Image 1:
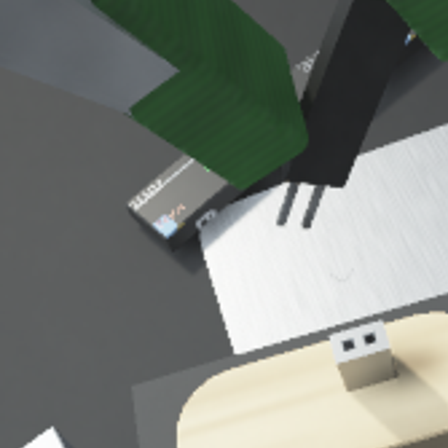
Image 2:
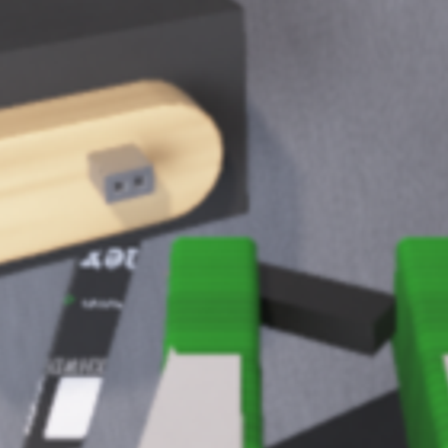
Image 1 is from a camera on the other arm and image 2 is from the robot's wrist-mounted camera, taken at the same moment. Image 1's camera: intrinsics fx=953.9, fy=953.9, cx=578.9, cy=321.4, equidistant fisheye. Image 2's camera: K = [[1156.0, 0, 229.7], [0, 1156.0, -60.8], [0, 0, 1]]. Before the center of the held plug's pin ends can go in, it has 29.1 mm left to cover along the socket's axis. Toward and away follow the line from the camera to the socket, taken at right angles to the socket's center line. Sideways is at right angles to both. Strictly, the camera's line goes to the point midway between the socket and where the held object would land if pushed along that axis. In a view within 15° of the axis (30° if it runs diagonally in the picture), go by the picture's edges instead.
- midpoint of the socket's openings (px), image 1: (359,341)
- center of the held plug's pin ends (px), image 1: (292,225)
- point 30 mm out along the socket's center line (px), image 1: (321,222)
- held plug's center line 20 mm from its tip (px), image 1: (339,100)
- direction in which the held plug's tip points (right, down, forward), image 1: [-0.45, 0.70, 0.56]
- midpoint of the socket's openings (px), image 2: (129,184)
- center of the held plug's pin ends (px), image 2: (172,270)
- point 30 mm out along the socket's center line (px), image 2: (199,276)
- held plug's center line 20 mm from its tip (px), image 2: (287,300)
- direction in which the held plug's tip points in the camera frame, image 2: [-0.81, -0.03, 0.59]
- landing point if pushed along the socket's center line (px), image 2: (107,181)
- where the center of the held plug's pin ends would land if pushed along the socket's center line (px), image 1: (333,340)
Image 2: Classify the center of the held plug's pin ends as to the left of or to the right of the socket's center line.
left
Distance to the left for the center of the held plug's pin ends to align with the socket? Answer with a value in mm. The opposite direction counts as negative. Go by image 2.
-2.6
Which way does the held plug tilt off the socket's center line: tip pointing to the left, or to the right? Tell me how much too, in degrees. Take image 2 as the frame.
30 deg left
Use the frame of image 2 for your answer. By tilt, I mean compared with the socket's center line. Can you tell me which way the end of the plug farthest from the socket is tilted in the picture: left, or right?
Right
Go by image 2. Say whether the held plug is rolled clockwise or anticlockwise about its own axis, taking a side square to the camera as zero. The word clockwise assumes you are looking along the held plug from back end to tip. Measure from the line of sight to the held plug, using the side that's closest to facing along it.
anticlockwise
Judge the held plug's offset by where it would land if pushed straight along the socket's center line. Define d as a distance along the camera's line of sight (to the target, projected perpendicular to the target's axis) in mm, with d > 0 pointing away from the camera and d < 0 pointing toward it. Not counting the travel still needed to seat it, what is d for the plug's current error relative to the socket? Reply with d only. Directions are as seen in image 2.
-3.3
